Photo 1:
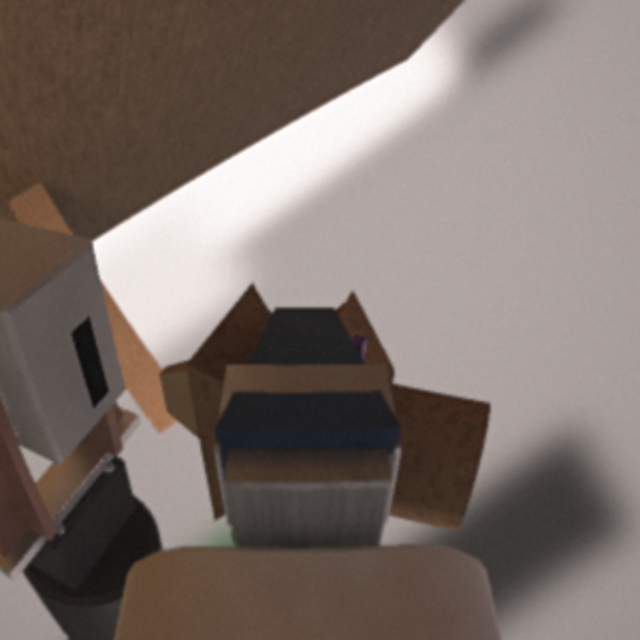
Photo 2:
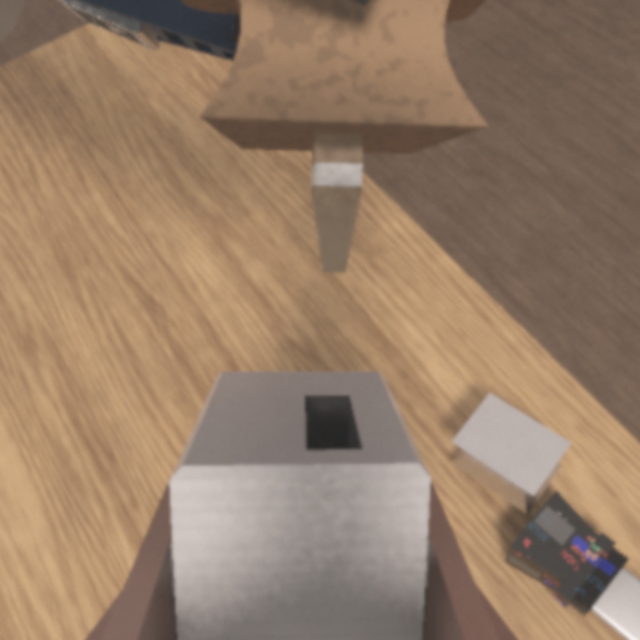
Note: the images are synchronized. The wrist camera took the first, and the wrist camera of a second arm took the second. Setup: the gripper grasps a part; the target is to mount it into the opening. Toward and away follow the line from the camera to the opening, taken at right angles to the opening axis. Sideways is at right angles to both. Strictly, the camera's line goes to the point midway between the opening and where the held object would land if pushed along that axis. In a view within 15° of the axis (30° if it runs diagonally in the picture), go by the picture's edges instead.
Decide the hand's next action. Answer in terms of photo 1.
It's lined up and straight, so guide it straight in.
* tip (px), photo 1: (166, 389)
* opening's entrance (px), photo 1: (91, 364)
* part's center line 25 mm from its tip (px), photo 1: (251, 415)
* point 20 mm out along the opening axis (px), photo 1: (147, 383)
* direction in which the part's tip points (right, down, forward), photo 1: [-0.94, -0.16, 0.31]
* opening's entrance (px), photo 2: (330, 419)
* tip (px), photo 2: (332, 267)
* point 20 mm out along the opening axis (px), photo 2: (331, 303)
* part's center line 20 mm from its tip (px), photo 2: (334, 138)
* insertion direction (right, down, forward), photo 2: [-0.02, 0.97, 0.25]
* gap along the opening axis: 25.9 mm
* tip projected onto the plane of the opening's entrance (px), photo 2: (330, 419)
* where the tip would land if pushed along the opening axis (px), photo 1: (91, 364)
